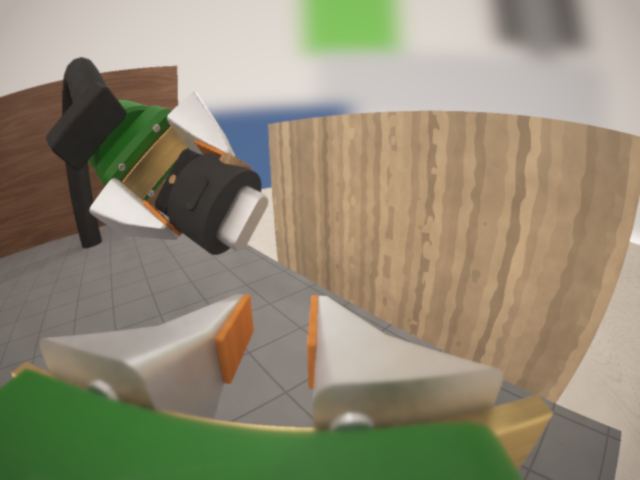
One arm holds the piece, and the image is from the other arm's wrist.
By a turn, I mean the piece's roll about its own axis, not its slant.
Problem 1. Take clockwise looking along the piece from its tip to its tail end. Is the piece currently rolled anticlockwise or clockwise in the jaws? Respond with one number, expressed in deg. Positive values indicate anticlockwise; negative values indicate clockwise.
14
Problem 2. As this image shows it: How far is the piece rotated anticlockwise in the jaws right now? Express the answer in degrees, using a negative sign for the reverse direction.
14
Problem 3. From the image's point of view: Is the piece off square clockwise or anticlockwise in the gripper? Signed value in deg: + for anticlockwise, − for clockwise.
14
